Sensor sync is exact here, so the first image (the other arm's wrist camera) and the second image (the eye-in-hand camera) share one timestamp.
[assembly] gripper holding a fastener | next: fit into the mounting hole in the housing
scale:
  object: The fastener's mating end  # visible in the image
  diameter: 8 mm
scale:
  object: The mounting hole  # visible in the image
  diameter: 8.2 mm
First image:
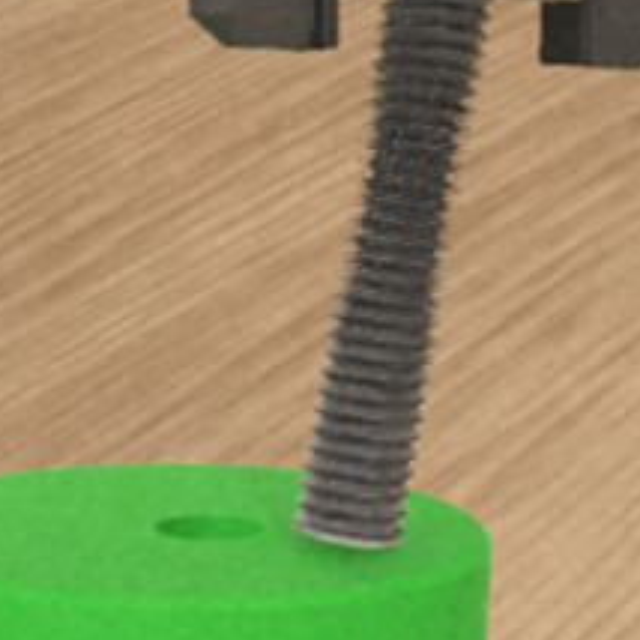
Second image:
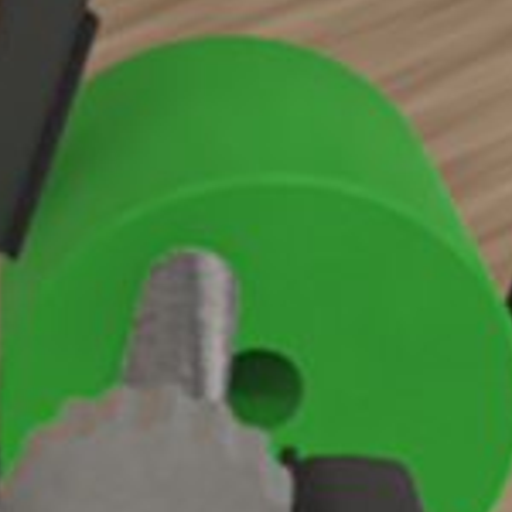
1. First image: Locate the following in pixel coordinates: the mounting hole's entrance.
[209, 527]

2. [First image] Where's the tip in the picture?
[346, 536]

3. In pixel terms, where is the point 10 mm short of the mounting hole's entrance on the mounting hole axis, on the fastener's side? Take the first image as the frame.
[211, 391]

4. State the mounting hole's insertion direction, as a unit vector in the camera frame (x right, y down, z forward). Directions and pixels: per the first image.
[0.01, 0.96, 0.28]

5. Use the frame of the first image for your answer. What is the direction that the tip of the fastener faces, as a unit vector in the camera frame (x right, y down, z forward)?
[-0.14, 0.95, 0.27]

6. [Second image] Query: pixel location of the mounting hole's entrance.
[255, 391]

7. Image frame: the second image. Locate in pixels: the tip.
[190, 290]

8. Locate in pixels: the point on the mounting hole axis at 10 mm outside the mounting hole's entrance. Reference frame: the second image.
[268, 448]

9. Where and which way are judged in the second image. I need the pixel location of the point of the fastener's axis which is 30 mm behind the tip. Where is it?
[161, 454]

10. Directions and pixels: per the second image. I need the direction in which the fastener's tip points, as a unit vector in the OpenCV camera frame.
[0.14, -0.39, 0.91]

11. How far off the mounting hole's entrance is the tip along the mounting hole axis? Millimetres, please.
1 mm

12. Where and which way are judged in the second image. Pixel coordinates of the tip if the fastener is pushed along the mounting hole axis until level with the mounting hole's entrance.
[189, 285]

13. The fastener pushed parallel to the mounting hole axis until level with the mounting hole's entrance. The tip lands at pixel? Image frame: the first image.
[346, 550]

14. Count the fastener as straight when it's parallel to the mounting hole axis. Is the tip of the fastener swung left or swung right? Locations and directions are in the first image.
It's swung left.

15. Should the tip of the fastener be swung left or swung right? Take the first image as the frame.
It should be swung right.

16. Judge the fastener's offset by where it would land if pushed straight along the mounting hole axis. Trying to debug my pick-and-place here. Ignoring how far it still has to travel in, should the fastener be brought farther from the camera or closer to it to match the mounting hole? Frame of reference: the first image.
Farther

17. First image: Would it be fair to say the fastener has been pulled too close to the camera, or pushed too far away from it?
pulled

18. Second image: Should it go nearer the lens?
No

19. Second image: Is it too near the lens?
Yes

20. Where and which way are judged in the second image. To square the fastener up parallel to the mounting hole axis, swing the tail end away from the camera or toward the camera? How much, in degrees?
Away, 4°
